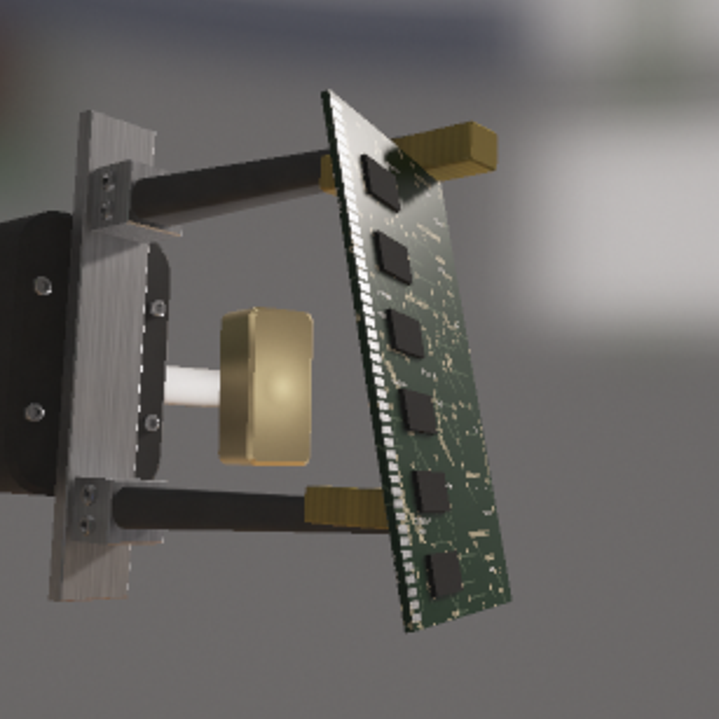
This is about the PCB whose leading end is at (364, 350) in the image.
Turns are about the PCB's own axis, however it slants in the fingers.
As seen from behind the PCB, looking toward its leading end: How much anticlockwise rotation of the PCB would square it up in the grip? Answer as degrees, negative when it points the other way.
12.3
